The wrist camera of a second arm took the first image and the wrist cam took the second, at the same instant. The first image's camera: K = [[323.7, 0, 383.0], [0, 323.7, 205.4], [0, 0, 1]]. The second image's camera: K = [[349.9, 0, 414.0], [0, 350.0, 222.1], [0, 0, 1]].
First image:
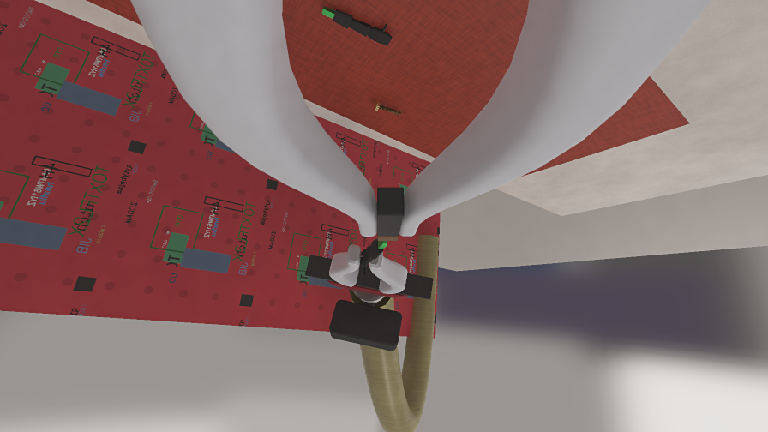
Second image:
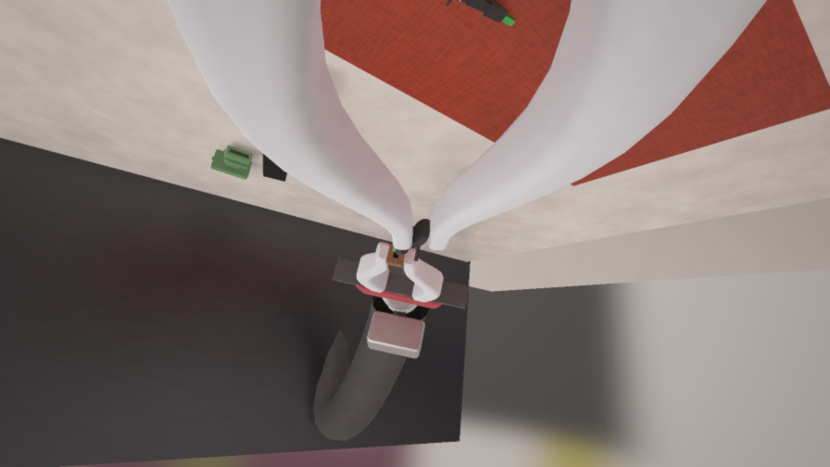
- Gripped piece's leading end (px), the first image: (385, 241)
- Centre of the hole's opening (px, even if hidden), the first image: (387, 229)
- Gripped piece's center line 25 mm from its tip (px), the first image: (372, 251)
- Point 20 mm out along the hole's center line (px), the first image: (386, 239)
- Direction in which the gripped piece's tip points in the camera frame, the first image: [0.29, -0.34, -0.89]
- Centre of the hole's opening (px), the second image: (396, 254)
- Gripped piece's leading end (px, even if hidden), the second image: (395, 248)
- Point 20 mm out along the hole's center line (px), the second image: (394, 245)
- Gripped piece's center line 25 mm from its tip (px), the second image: (408, 240)
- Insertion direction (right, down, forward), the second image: [-0.02, 0.30, 0.95]
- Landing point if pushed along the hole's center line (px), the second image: (396, 255)
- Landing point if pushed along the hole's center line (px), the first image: (385, 231)
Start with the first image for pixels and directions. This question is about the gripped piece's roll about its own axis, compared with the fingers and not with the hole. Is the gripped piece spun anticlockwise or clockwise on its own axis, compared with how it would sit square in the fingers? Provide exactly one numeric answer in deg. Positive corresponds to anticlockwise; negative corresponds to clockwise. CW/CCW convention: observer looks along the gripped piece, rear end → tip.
-9
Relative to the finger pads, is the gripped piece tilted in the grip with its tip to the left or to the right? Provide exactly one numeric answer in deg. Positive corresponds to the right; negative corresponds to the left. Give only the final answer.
+15
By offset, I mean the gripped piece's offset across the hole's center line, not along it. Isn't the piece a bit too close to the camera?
Yes
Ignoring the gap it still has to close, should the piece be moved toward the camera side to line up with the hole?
No
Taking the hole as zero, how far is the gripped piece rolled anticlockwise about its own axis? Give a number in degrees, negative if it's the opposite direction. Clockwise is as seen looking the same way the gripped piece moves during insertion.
+3
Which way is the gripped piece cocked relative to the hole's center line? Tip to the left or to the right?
Right
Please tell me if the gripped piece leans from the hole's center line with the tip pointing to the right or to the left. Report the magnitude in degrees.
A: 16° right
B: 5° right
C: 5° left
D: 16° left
A
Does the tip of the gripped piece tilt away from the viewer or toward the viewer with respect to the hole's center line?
Away
